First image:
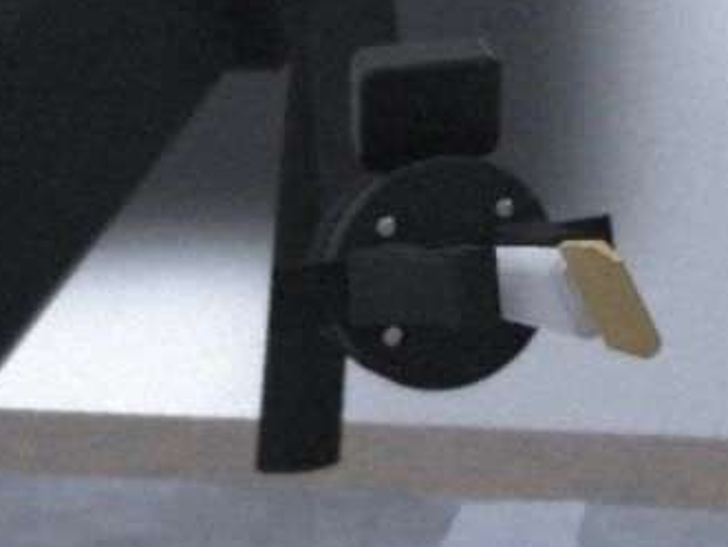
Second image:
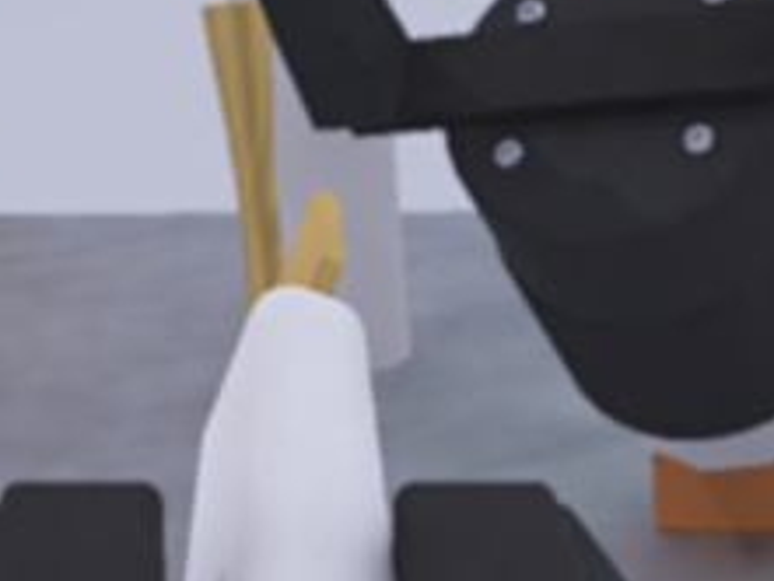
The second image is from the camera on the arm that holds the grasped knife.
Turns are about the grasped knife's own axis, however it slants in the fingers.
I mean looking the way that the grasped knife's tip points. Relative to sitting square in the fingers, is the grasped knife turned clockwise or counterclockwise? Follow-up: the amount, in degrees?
clockwise, 21°
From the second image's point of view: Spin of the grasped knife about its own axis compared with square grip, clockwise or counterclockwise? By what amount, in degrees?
clockwise, 21°
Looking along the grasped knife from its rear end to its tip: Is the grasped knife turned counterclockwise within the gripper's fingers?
no
